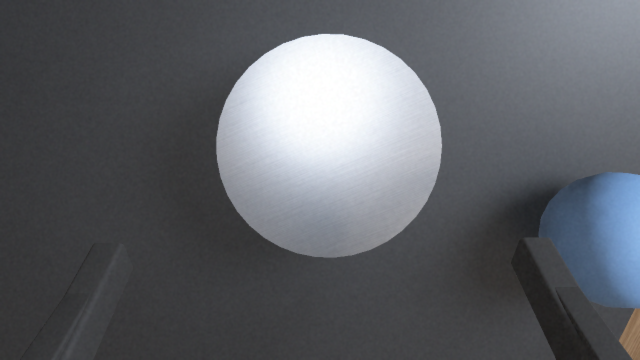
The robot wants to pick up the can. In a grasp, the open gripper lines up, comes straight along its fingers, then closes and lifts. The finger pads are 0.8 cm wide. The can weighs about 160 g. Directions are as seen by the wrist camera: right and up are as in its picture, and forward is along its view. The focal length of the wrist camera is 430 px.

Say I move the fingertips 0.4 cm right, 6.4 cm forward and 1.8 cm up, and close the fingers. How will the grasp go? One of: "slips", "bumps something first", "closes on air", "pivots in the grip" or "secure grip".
secure grip
